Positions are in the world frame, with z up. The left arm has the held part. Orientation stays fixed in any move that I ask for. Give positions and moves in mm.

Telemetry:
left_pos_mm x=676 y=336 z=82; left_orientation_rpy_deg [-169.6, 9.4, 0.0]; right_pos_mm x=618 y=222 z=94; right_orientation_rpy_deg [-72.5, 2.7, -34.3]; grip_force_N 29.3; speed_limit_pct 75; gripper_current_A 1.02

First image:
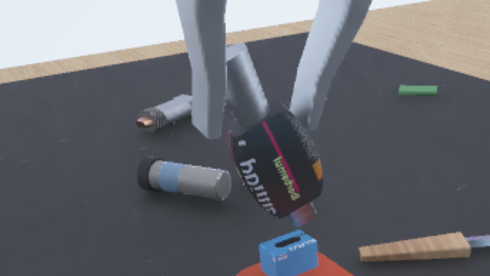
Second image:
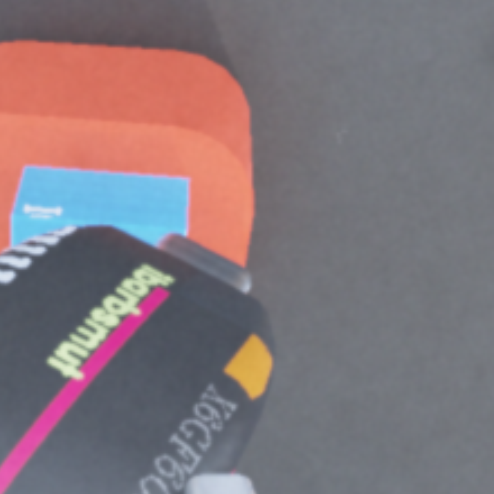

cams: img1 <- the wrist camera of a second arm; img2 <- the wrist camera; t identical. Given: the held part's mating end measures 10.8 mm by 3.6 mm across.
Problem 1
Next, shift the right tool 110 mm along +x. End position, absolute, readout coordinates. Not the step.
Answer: x=728 y=222 z=94

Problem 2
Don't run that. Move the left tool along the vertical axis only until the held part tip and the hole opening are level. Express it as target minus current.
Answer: x=0 y=0 z=-4
